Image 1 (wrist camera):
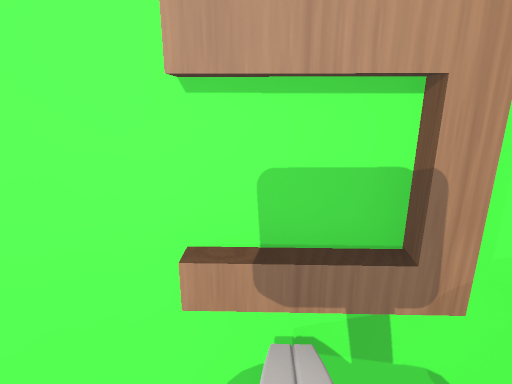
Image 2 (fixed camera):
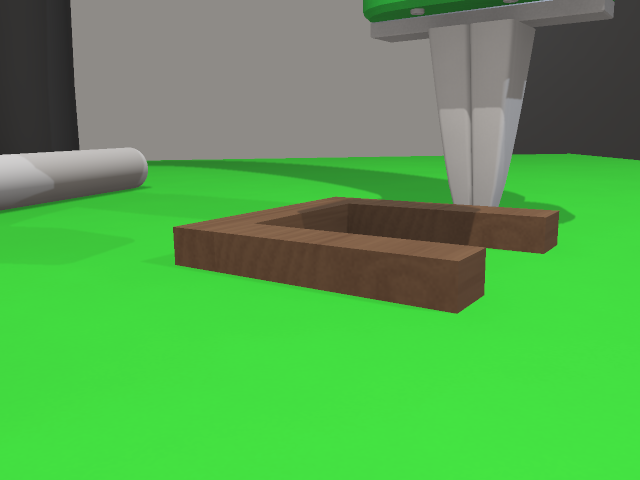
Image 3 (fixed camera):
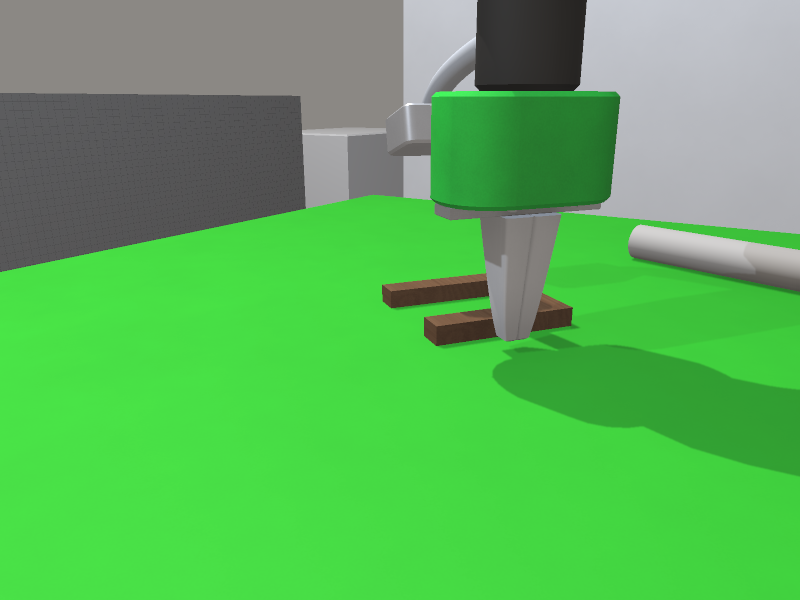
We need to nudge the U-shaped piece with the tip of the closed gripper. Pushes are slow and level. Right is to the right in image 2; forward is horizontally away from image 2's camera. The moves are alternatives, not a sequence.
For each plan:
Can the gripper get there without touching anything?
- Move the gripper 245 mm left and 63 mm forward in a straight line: No
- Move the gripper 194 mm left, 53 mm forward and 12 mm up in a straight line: No
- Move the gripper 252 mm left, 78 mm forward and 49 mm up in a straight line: Yes
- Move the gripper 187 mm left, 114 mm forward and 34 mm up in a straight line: Yes
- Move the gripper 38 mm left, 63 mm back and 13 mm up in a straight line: No
